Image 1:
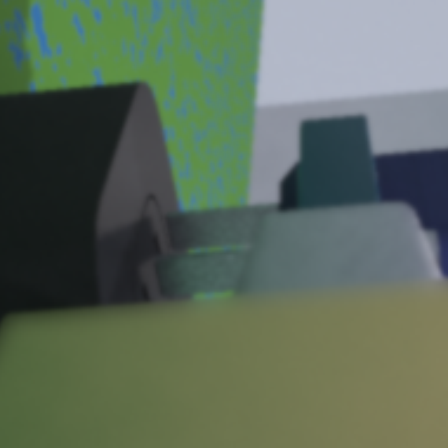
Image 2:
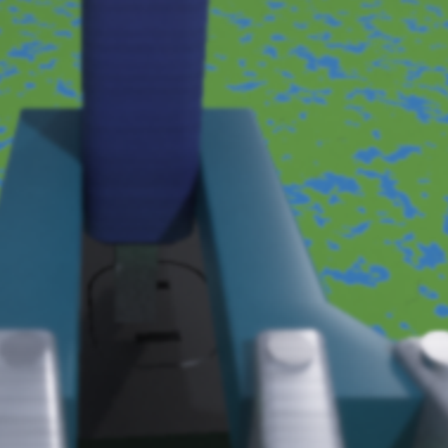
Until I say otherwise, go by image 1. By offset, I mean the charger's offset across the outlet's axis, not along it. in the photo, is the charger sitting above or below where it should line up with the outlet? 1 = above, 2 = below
1
